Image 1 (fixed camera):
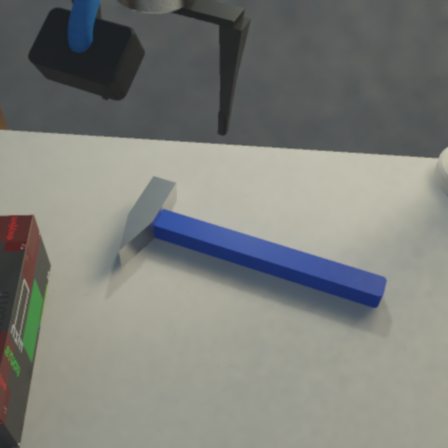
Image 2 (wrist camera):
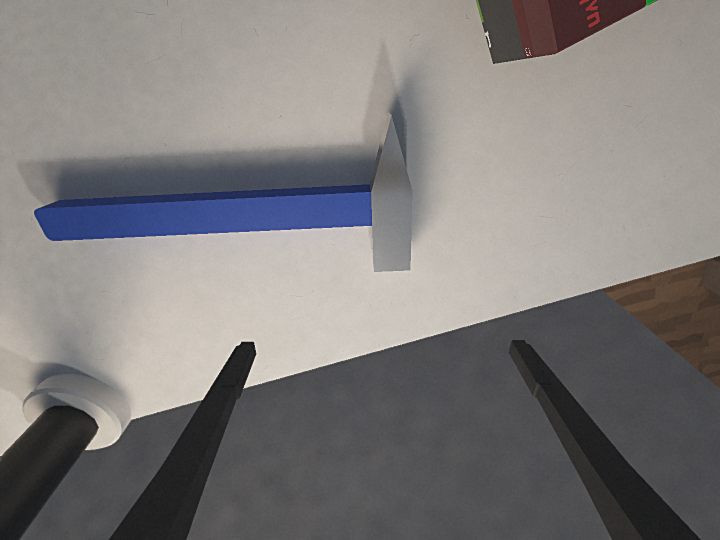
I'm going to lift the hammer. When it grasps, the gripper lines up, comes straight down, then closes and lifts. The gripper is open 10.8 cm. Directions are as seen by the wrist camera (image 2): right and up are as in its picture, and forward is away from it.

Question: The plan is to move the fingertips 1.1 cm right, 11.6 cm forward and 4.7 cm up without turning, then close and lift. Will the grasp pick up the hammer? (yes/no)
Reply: yes

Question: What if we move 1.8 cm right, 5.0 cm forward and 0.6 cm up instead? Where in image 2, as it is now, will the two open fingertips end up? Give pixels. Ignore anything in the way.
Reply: (314, 318) and (503, 317)

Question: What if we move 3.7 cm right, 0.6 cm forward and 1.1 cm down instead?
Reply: (343, 368) and (587, 366)

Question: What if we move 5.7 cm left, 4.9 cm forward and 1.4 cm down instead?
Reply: (181, 353) and (371, 352)

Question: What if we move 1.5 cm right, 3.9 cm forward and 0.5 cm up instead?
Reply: (305, 322) and (505, 321)
